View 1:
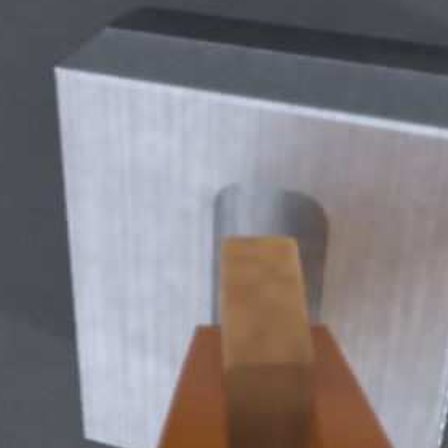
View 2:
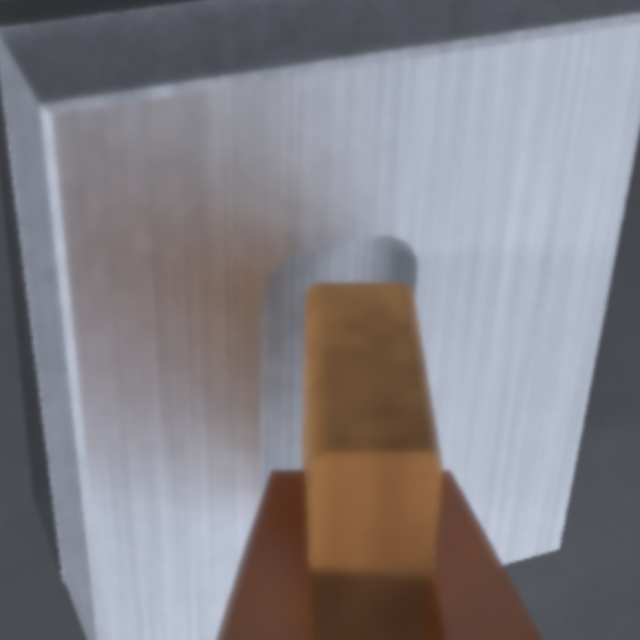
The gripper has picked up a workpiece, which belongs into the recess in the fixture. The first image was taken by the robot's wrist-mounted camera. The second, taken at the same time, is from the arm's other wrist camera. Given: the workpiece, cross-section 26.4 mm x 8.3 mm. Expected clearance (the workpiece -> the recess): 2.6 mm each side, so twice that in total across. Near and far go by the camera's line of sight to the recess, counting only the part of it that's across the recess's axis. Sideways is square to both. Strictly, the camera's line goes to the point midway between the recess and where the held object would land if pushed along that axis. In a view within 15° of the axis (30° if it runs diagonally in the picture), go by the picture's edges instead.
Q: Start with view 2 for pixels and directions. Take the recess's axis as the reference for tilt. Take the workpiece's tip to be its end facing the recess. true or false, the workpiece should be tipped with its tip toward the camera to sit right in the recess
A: true
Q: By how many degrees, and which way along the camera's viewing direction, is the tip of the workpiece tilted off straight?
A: 12.2° away from the camera
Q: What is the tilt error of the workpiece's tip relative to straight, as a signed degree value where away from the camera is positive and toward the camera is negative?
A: +12.2°
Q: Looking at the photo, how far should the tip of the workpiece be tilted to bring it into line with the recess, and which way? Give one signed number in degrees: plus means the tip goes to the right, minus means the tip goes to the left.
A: -17.4°
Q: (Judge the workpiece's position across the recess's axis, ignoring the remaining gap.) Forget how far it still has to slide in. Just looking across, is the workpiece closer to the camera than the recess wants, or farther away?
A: closer
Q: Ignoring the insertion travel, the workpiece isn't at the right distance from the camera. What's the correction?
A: Move it farther from the camera.
